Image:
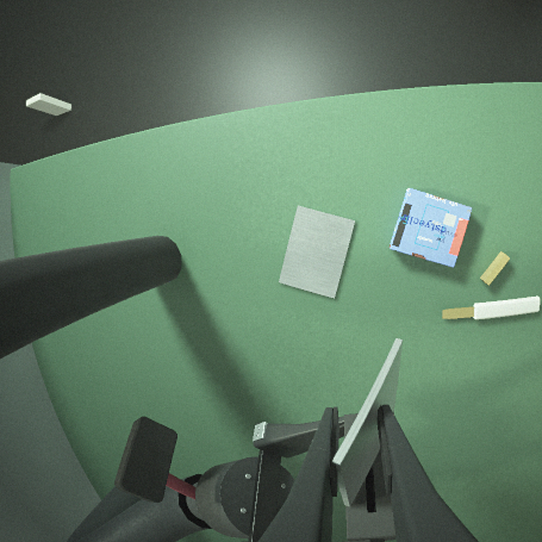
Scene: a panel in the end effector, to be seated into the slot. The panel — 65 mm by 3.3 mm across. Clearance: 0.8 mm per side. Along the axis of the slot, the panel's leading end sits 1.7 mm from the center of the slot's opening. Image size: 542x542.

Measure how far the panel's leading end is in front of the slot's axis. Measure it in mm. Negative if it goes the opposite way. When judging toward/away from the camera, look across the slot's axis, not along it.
-1
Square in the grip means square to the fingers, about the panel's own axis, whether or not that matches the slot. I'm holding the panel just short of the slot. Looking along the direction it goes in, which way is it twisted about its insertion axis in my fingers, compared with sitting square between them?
Clockwise
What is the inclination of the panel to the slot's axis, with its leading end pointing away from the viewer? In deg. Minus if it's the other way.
-1
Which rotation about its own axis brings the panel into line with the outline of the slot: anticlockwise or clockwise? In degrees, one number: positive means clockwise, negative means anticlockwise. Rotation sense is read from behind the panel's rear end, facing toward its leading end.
-26
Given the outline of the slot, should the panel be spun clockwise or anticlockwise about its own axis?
anticlockwise
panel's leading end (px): (370, 462)
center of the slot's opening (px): (368, 463)
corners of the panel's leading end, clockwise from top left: (387, 420), (392, 421), (349, 507), (344, 505)
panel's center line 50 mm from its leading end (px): (371, 432)
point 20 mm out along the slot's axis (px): (368, 454)
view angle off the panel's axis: 18°
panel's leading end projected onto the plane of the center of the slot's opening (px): (370, 462)
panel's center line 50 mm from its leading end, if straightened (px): (371, 433)
